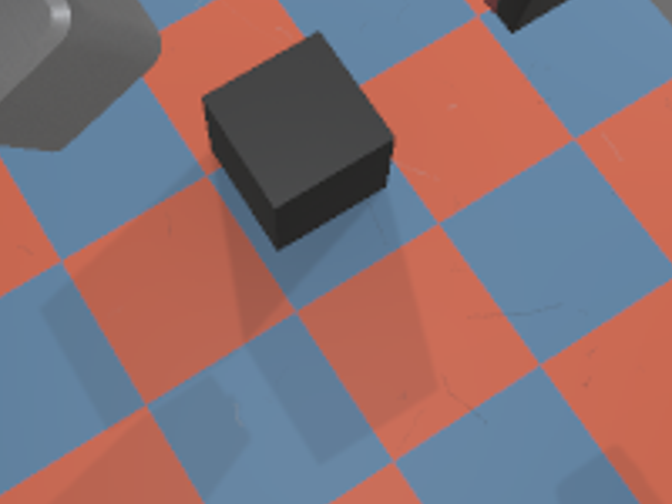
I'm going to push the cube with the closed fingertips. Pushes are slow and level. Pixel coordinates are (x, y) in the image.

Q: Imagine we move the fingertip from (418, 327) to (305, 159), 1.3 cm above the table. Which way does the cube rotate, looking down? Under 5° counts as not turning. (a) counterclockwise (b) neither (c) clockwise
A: b
